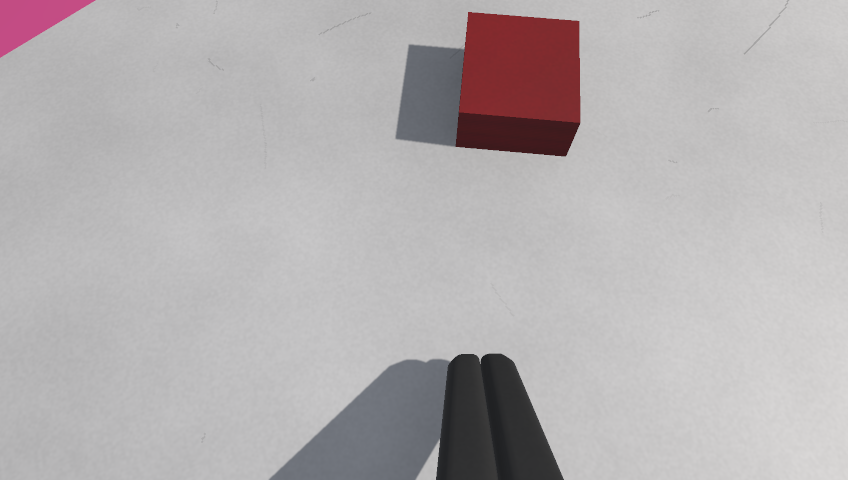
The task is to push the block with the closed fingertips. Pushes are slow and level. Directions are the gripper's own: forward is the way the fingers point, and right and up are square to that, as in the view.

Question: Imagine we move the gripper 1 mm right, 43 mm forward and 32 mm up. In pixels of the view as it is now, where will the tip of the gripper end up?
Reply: (468, 94)

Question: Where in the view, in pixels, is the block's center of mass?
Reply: (517, 84)

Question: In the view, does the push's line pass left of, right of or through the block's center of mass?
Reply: Left of it

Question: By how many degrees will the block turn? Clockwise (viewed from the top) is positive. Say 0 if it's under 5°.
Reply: 21
